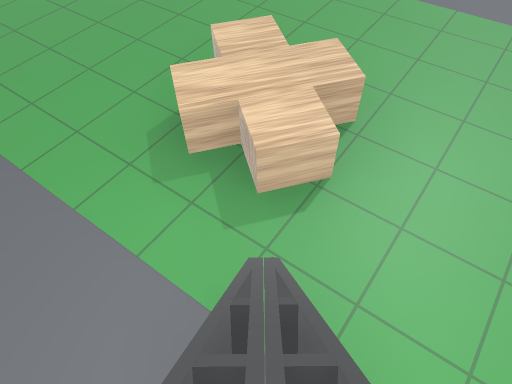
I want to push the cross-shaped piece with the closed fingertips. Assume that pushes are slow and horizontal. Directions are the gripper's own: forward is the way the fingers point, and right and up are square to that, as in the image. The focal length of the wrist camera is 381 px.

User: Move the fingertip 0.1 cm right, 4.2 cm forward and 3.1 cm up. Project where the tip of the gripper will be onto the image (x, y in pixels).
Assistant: [265, 151]

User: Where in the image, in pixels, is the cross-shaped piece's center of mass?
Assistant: [265, 93]

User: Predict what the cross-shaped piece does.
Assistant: It slides along with almost no turn.
